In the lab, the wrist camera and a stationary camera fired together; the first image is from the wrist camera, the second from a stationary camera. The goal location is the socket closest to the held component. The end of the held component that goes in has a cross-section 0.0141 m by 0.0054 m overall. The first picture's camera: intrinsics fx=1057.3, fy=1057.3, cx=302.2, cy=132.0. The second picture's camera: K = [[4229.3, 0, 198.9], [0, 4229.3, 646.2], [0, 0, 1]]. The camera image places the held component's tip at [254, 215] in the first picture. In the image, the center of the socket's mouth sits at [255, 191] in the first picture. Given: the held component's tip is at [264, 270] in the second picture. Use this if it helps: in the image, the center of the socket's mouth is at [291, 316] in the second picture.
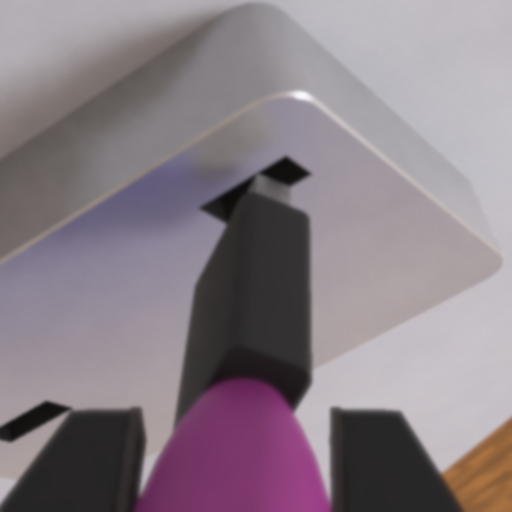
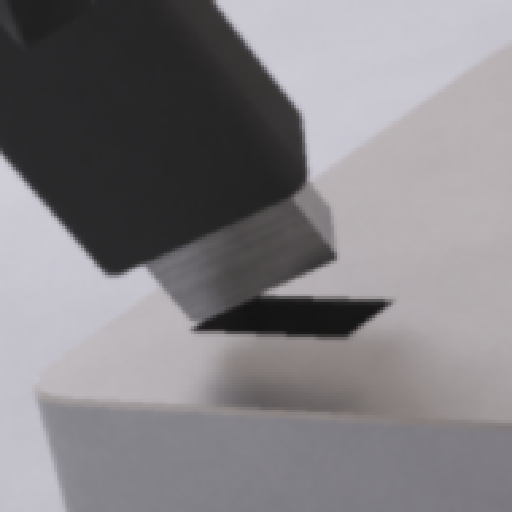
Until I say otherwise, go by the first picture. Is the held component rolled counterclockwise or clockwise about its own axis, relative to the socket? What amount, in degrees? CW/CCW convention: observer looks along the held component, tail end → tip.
Counterclockwise, 29°
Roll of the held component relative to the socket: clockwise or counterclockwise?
Counterclockwise
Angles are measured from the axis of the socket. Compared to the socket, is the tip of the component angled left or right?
Right.
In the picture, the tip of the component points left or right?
right
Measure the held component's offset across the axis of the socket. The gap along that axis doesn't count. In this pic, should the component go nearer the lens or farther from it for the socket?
Farther
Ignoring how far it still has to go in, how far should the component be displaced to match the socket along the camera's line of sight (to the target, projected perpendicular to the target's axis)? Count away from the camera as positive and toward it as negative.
+2.0 mm
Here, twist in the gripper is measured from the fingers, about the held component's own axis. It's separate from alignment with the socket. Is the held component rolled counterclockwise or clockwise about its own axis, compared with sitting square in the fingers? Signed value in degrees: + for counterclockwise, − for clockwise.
-25
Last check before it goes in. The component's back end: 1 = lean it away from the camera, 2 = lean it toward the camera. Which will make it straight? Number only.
1
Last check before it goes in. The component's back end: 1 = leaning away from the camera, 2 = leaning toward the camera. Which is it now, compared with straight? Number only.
2
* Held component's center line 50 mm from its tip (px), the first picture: [235, 464]
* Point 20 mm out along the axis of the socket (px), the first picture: [289, 304]
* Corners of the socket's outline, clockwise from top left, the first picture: [200, 207], [285, 156], [310, 174], [227, 223]
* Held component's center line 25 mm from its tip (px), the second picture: [112, 84]
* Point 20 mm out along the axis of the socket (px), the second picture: [239, 95]
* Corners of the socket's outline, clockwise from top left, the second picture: [192, 330], [240, 295], [391, 301], [344, 337]
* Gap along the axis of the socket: 5.3 mm
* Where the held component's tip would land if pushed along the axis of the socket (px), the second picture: [278, 327]
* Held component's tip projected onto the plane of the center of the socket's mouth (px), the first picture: [246, 186]
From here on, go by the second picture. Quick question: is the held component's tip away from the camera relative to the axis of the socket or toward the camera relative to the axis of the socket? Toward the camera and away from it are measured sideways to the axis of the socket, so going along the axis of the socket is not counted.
Toward
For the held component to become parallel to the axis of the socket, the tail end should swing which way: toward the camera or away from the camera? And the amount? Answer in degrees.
Away, 23°
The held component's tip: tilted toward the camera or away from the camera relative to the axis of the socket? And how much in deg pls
Away, 23°
